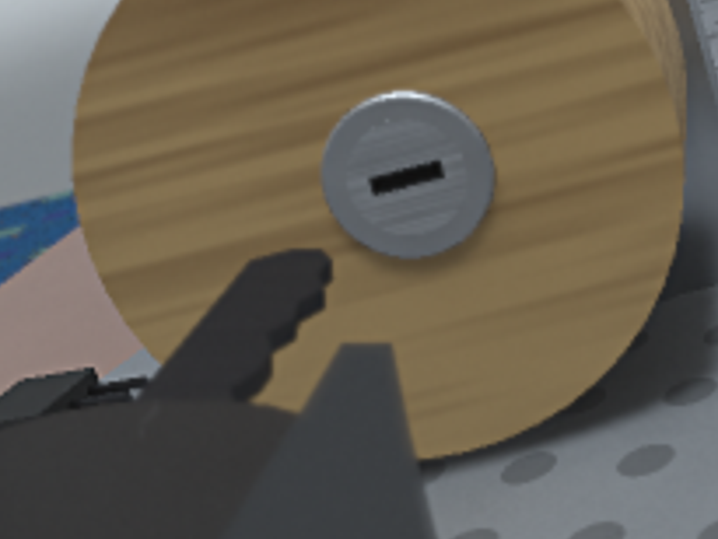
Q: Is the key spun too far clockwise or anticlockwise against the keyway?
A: clockwise
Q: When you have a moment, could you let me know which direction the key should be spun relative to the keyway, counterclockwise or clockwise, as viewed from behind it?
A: Counterclockwise
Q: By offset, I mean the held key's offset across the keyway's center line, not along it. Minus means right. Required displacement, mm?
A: -1.2 mm
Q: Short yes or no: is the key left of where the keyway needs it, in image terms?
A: Yes
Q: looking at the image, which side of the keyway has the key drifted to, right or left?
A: left
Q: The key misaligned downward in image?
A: No
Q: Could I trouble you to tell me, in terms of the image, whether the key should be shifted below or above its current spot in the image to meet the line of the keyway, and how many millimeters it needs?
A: Below, 5.4 mm
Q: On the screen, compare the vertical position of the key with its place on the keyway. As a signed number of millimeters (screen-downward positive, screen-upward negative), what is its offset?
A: -5.4 mm
